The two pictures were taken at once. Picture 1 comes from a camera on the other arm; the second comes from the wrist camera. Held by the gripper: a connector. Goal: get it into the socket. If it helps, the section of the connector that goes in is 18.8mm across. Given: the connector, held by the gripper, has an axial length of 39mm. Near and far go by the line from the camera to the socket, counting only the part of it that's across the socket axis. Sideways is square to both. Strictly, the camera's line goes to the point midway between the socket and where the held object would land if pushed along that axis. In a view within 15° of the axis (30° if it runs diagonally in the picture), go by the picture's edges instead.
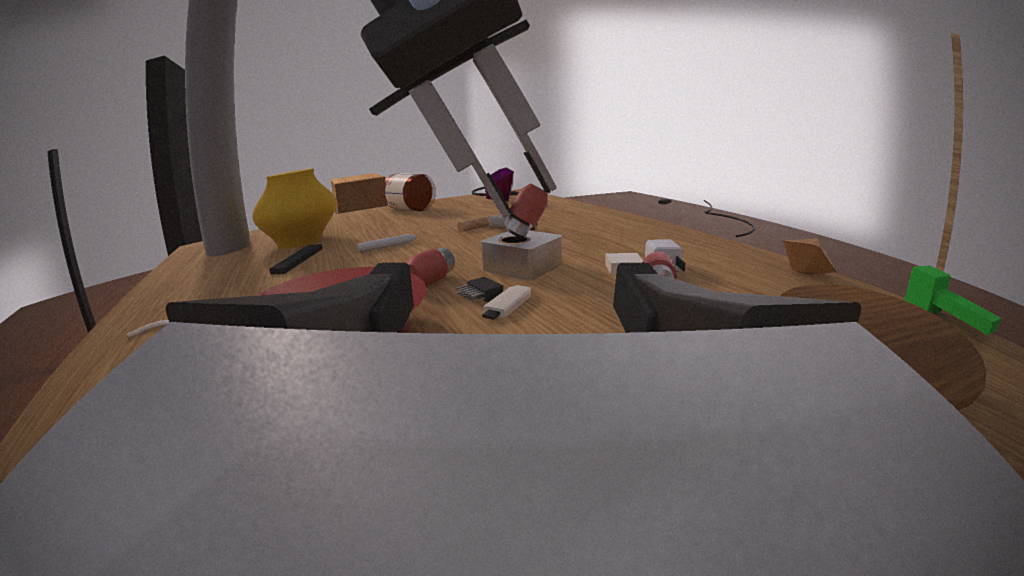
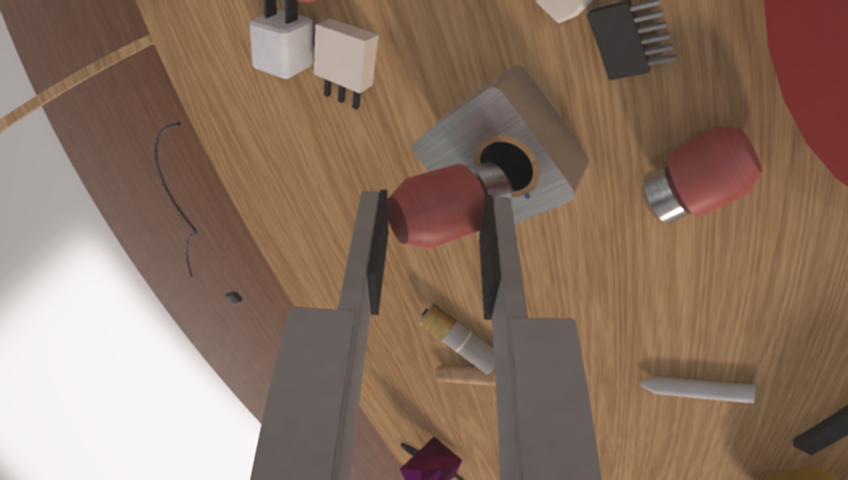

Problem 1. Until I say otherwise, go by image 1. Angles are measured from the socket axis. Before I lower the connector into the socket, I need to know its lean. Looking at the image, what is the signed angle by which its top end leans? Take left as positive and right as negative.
-31°
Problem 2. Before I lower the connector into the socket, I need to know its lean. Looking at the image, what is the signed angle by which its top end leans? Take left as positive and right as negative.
-31°
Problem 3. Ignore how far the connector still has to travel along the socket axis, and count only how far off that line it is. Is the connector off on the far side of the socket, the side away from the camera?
Yes
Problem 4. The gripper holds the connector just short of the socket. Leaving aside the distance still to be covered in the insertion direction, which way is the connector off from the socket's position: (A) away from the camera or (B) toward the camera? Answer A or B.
A
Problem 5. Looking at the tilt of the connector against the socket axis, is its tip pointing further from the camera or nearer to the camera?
Nearer
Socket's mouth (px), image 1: [514, 239]
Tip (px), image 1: [513, 233]
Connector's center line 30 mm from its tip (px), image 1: [533, 198]
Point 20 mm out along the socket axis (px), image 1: [513, 213]
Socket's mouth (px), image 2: [506, 167]
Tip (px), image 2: [500, 186]
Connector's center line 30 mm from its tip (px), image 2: [422, 212]
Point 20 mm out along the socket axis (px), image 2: [482, 198]
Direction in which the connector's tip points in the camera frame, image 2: [0.87, -0.31, 0.38]
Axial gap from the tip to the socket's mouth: 3.6 mm
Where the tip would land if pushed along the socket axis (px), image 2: [504, 181]
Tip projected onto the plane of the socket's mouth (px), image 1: [513, 237]
